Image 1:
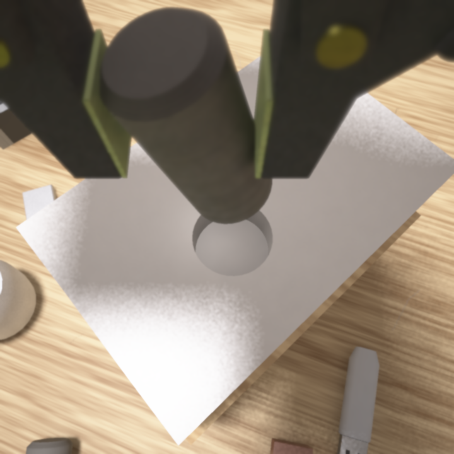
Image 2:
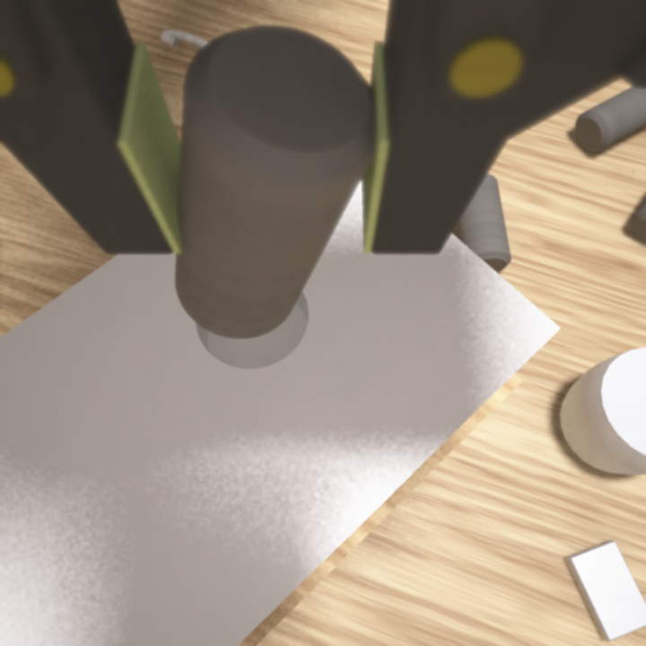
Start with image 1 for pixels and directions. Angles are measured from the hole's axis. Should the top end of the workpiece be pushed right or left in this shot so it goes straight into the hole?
Right.

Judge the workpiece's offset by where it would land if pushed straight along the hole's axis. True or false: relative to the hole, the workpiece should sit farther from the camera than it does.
False

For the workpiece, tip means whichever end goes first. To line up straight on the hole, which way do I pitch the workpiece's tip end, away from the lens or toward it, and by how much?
Toward the lens, 2°
